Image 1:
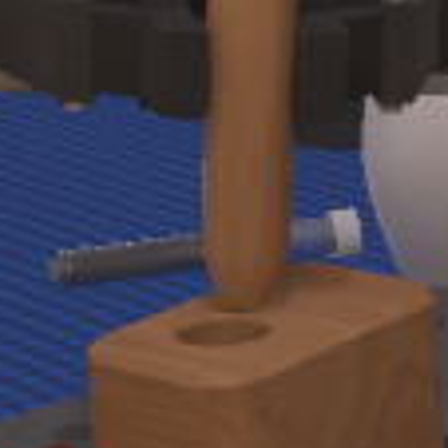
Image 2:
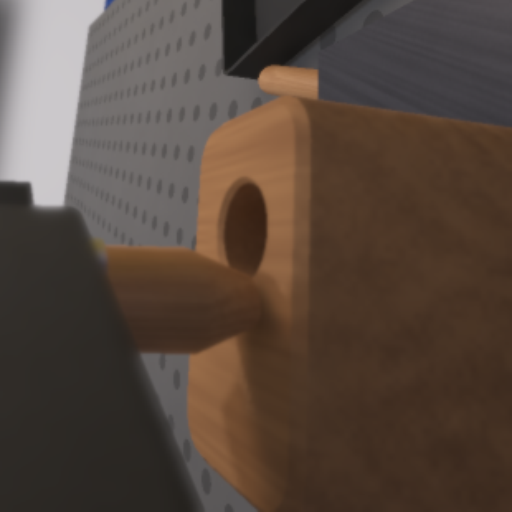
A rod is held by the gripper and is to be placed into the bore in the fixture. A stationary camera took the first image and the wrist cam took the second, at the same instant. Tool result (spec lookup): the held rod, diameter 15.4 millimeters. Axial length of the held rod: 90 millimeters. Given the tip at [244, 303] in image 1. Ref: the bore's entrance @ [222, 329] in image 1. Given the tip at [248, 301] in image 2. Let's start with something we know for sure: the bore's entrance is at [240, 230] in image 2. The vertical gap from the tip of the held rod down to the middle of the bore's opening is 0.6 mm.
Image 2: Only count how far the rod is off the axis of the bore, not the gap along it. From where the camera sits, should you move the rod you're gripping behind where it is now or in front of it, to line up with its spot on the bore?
Behind

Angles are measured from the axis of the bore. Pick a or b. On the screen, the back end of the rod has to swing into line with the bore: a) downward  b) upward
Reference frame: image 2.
b

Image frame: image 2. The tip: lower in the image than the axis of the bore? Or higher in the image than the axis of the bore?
lower

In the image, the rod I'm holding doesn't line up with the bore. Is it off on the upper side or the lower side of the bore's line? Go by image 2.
lower
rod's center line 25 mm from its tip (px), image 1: [247, 161]
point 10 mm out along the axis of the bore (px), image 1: [218, 272]
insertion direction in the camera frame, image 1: [0.07, 0.98, 0.20]
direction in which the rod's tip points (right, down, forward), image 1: [-0.03, 0.99, 0.13]
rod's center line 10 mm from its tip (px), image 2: [182, 299]
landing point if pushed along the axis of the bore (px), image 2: [252, 301]
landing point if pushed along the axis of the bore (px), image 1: [244, 306]

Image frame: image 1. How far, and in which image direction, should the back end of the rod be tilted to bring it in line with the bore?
5° to the left

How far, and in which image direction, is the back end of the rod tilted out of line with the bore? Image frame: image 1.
5° to the right
